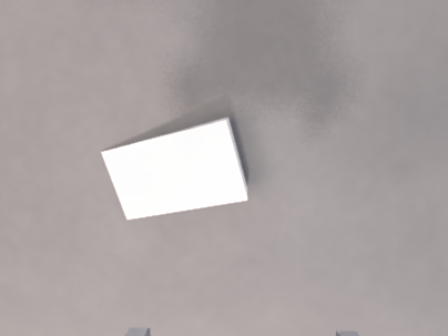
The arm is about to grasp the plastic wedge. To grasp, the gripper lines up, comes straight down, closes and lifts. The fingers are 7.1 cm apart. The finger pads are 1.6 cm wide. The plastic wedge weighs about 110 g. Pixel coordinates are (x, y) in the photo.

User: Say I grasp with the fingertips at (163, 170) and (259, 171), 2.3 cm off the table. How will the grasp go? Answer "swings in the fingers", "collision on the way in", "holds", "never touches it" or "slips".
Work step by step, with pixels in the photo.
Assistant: Way in: clear.
The fingers overlap it by 1.4 cm from their tips.
They meet a corner or a slope.
That's too steep for friction to hold.
Answer: slips
